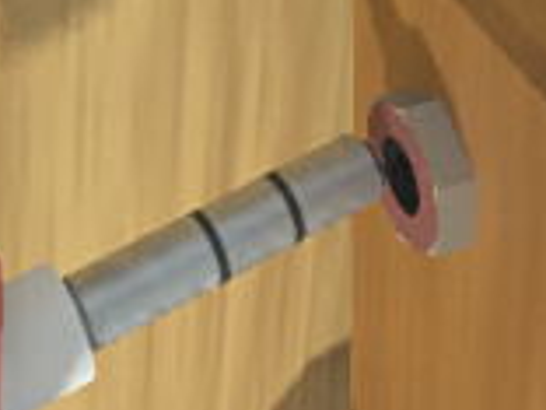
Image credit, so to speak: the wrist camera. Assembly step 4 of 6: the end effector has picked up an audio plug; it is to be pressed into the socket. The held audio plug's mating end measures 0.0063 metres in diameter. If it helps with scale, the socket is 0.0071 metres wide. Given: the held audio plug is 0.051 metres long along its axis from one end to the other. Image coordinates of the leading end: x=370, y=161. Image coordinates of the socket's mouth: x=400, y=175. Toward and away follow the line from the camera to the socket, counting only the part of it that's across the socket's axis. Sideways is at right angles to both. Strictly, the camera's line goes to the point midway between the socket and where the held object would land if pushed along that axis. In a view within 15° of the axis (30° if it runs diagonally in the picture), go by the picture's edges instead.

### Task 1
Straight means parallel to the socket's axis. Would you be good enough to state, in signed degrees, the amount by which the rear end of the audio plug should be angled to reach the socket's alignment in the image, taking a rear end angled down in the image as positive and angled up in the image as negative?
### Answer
-9°
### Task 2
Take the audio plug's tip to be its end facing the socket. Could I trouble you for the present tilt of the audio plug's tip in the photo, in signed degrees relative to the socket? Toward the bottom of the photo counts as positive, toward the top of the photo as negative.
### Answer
-9°
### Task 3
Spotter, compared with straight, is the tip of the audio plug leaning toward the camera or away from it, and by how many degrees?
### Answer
Away from the camera, 2°
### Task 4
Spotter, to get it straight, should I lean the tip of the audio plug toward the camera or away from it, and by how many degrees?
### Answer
Toward the camera, 2°
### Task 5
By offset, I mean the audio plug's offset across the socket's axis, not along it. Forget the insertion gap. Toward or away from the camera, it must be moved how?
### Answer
Toward the camera
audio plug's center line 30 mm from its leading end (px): x=68, y=320
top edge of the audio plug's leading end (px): x=359, y=138
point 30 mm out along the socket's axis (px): x=75, y=280
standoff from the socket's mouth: 1 mm
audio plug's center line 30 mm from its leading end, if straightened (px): x=48, y=263
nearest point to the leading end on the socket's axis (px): x=385, y=180
